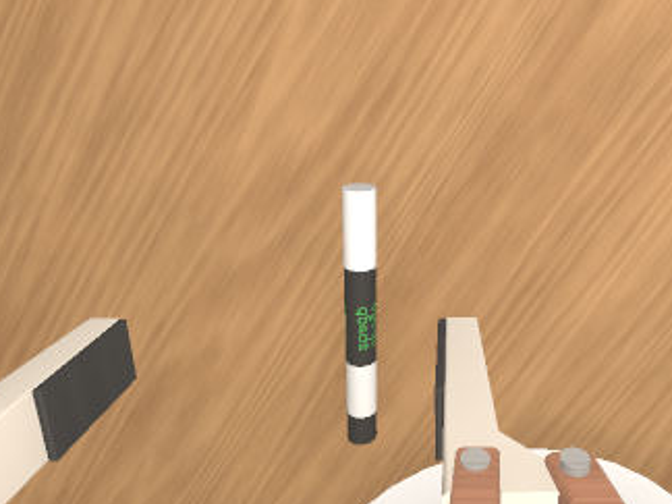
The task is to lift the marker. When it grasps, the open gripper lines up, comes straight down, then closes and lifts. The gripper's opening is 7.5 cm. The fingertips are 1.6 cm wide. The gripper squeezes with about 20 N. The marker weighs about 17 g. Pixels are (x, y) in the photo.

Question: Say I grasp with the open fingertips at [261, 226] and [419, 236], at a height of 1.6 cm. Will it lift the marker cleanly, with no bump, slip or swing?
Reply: No
